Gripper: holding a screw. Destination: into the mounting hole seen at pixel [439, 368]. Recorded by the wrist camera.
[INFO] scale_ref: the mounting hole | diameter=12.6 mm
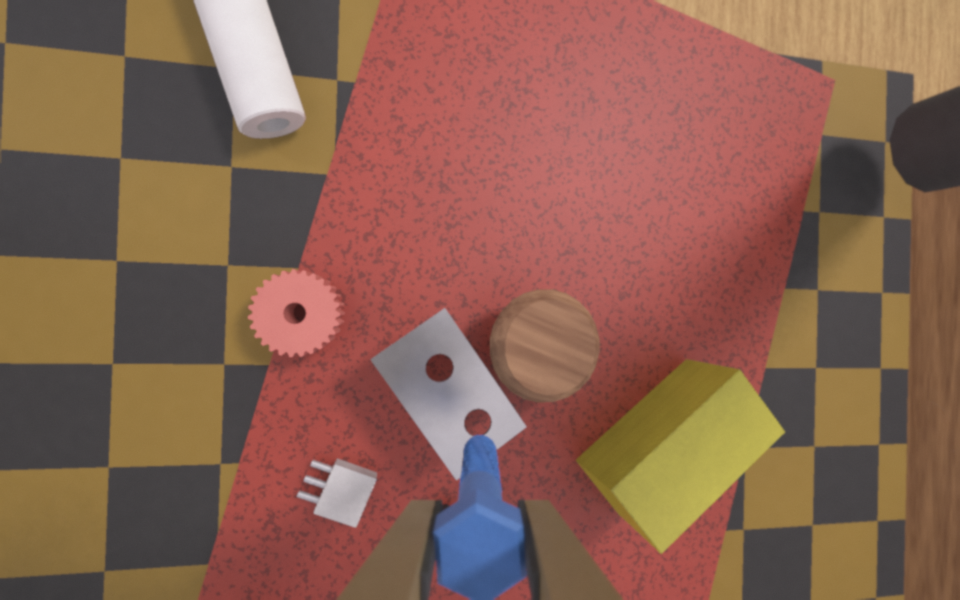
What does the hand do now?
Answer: Swing the screw's back end 11° right, pivoting on its tip. Move the screw 10.2 mm left and 23.7 mm toward the top of the picture. Then guide it straight in.

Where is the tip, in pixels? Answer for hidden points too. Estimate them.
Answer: (480, 450)

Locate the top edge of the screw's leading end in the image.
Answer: (480, 434)

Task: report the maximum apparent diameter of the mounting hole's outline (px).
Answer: 29 px

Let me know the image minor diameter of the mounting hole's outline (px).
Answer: 28 px

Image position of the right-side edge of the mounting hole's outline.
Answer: (453, 367)

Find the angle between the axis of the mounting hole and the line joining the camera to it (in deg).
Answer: 10°

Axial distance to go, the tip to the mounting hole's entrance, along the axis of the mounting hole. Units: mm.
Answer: Can't tell exactly when looking along the axis: probably 34 to 56 mm. A look from the side would help.

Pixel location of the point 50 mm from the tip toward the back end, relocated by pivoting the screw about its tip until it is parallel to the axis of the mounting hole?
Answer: (516, 513)

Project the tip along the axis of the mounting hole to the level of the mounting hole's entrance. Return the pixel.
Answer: (462, 421)
